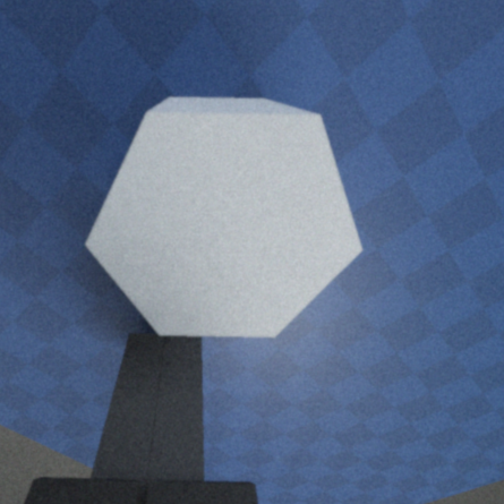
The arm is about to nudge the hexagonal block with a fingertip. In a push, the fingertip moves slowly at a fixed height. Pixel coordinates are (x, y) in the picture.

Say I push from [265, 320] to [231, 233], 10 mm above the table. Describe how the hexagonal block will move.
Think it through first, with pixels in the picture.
In the picture, it goes mostly up.
The center of mass is at [217, 205]. Projected to the push's height, it's at [214, 189].
The push's line passes through the center of mass.
Pushing up, through the center of mass, slides it with almost no turn.
Answer: It slides along with almost no turn.
